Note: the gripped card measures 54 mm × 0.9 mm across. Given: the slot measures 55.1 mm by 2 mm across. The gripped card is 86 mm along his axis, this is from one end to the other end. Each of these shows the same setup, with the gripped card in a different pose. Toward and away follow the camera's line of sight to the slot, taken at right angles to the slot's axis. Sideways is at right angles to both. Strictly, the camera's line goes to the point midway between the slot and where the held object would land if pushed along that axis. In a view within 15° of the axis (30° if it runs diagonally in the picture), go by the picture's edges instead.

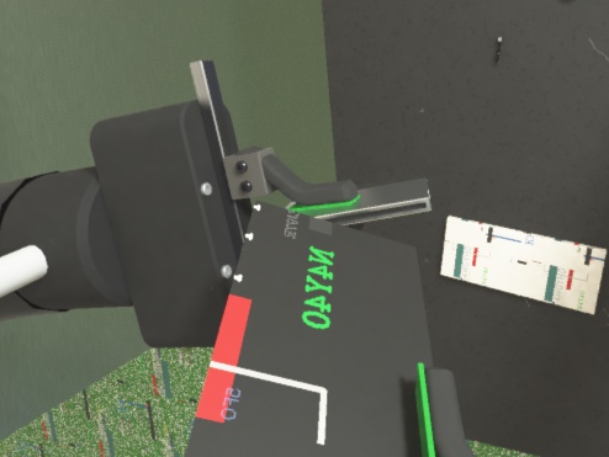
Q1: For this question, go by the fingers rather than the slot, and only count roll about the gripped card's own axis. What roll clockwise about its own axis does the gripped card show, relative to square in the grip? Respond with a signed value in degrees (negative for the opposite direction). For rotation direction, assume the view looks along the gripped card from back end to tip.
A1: +20

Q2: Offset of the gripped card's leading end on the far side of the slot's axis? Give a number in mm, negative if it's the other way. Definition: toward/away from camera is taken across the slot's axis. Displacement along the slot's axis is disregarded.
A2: -2

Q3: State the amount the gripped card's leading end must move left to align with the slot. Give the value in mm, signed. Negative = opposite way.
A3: -2

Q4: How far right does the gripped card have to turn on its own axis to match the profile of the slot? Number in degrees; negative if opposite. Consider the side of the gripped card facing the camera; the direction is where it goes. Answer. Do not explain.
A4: -33
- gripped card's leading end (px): [337, 224]
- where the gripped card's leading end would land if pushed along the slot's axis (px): [344, 211]

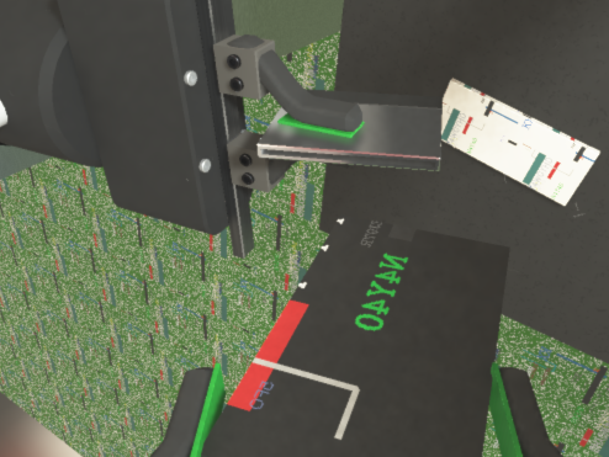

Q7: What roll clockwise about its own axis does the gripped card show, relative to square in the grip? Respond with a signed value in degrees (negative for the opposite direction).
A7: 0

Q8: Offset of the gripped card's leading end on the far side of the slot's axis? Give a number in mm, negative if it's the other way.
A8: +17

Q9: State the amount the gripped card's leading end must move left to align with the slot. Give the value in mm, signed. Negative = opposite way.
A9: +28

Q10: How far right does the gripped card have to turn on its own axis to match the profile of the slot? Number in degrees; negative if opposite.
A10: 0
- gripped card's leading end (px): [422, 230]
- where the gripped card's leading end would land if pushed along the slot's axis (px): [423, 219]

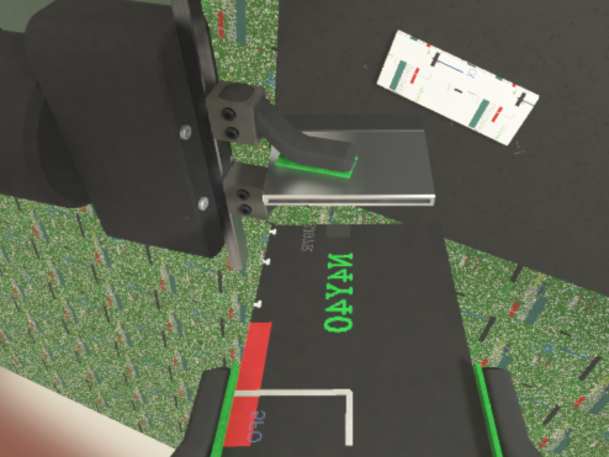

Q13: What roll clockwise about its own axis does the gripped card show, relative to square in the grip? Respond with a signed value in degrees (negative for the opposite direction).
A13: -1

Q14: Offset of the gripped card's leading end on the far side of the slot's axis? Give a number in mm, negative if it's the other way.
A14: -1

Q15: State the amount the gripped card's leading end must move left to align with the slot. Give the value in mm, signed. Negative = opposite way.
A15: +2

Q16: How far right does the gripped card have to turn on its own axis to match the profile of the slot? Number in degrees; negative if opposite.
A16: +1
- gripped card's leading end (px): [356, 224]
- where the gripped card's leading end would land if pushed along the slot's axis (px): [355, 198]

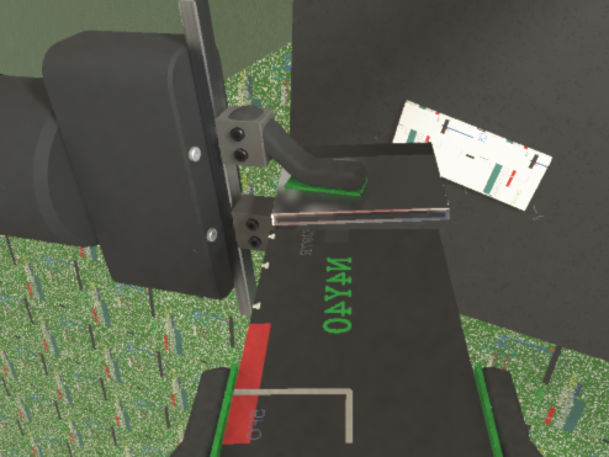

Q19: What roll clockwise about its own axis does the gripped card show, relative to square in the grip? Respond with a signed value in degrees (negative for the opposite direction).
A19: 0

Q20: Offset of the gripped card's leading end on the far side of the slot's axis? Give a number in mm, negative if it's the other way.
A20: +2

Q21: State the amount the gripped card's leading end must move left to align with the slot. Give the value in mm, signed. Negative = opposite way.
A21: -2

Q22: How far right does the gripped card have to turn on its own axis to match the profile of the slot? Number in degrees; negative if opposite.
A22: -2
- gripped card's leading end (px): [354, 230]
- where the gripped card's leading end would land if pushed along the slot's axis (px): [354, 222]

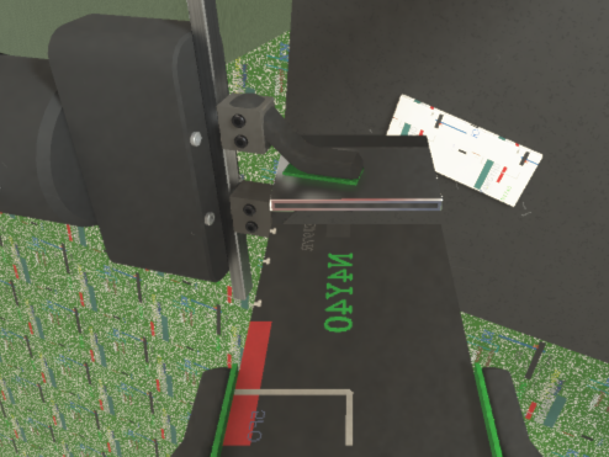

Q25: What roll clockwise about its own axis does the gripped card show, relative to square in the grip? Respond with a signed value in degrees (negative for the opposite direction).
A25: 0

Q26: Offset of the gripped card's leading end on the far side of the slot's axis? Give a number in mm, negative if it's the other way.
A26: 0

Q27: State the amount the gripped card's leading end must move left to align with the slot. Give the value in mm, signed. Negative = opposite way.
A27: 0

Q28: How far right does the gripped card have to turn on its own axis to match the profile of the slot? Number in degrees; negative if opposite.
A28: 0
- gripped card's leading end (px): [356, 224]
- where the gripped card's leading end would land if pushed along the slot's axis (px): [356, 205]
